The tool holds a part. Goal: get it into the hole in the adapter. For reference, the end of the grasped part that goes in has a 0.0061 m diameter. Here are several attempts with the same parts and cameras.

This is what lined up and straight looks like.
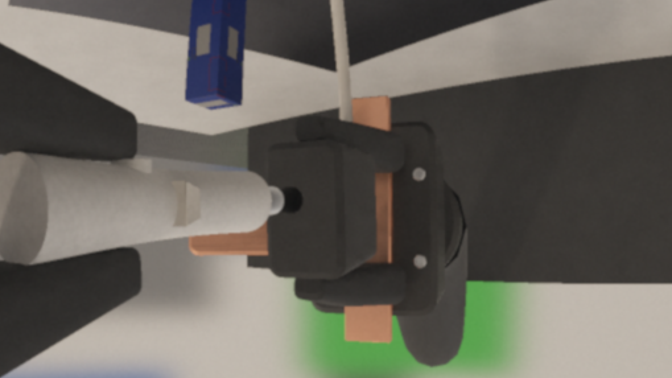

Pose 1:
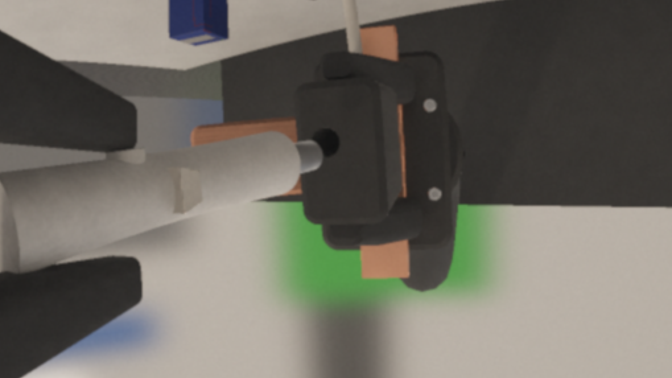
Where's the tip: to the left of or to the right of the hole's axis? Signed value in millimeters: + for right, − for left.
-1

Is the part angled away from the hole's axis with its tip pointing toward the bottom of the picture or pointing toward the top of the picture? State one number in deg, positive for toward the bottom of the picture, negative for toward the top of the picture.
-2

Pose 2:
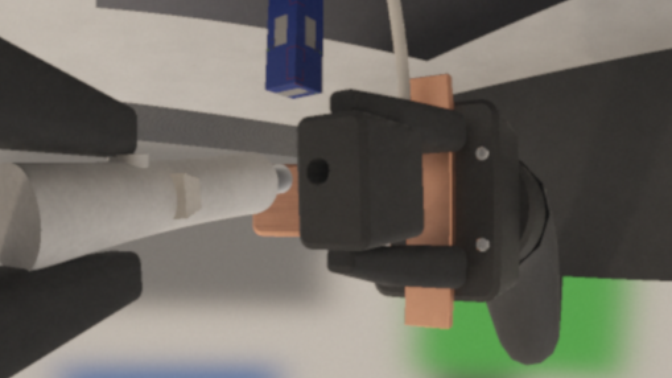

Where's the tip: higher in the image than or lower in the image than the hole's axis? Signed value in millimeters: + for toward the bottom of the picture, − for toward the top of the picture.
+2

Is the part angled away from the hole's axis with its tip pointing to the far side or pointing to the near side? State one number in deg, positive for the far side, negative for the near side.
+11

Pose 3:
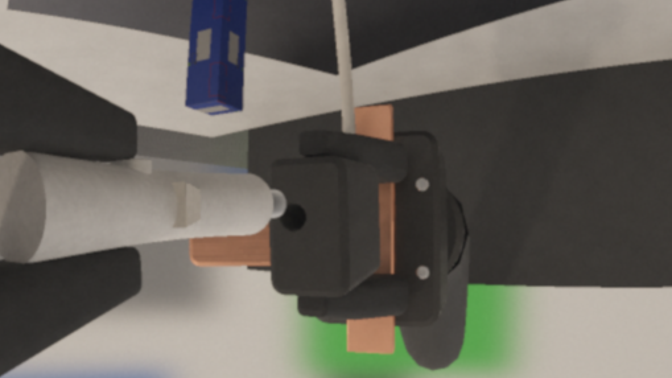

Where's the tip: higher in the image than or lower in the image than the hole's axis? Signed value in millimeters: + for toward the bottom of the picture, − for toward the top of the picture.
-3

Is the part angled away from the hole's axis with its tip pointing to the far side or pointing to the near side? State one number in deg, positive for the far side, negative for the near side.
-1

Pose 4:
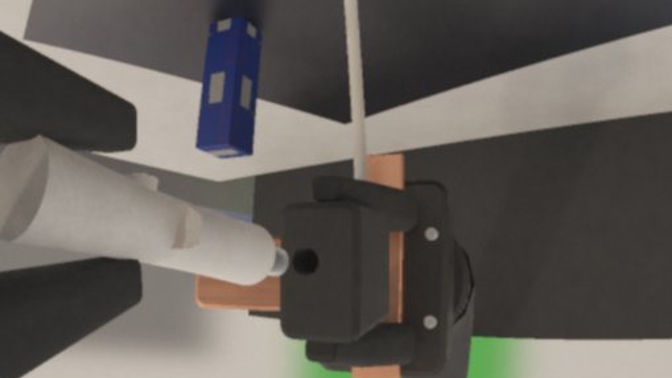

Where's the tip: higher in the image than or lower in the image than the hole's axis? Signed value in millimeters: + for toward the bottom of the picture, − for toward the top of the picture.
0

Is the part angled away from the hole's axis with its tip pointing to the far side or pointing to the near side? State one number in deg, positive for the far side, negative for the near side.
-1
